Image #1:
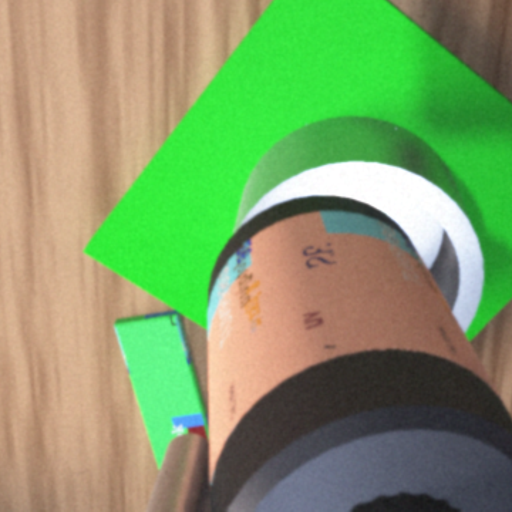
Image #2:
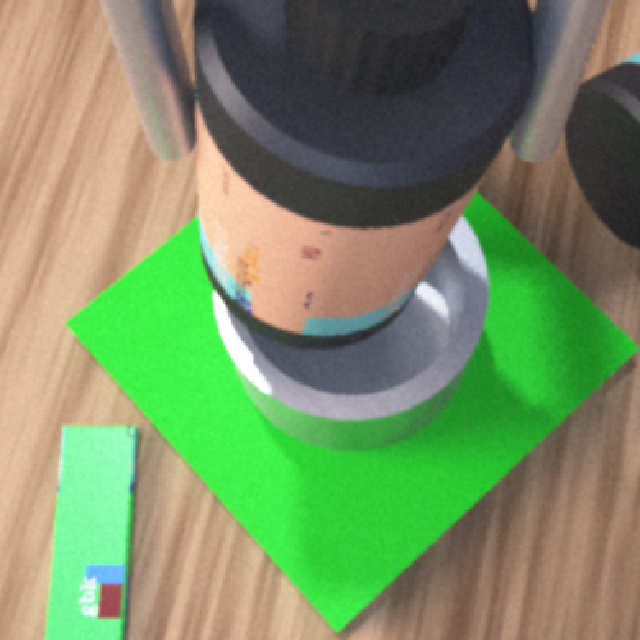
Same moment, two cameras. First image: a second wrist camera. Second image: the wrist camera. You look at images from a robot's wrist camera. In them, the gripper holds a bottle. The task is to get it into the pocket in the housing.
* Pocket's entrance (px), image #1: [355, 283]
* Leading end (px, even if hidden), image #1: [316, 289]
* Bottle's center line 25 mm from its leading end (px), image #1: [334, 356]
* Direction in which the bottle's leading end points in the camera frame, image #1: [-0.20, -0.35, 0.92]
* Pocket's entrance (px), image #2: [351, 286]
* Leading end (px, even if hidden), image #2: [312, 246]
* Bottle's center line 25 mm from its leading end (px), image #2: [327, 188]
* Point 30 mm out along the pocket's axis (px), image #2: [351, 224]
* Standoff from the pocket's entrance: 9.1 mm
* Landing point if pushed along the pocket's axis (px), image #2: [314, 263]
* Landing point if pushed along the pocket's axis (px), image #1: [316, 268]
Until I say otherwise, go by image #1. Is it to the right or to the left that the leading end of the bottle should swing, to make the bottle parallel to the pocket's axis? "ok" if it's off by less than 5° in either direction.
Right
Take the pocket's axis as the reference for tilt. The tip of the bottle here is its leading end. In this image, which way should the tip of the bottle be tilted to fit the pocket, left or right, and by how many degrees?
Right, 8 degrees
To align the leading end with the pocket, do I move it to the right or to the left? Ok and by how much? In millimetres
Right, 8.5 mm
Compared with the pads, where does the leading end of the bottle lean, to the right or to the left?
Left
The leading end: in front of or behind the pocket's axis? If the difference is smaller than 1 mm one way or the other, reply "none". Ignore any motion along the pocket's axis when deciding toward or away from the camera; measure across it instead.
In front
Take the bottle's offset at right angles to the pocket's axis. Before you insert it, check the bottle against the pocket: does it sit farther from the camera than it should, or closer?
Closer
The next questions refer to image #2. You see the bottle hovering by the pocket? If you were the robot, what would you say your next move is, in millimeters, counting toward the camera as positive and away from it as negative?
+5.6 mm
